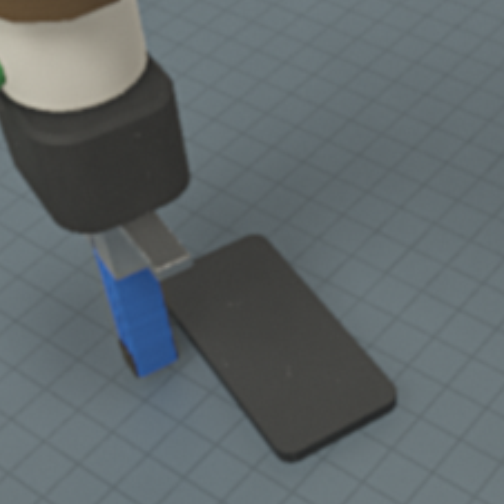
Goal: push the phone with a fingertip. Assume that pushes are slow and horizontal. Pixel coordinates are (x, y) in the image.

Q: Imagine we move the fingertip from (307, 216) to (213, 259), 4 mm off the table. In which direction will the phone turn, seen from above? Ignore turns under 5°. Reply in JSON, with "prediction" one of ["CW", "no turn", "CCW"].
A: {"prediction": "CCW"}
